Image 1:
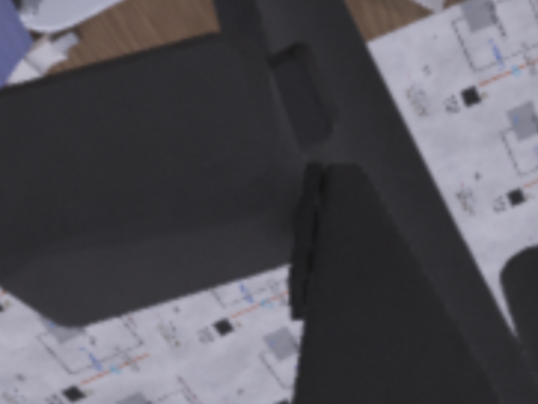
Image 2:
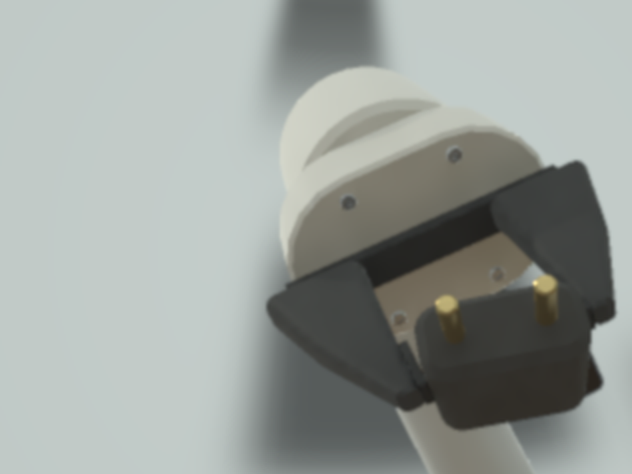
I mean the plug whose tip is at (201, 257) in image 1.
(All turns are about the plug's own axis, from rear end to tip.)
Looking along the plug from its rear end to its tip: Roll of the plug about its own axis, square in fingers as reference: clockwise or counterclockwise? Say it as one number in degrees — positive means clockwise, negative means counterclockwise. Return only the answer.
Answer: -14
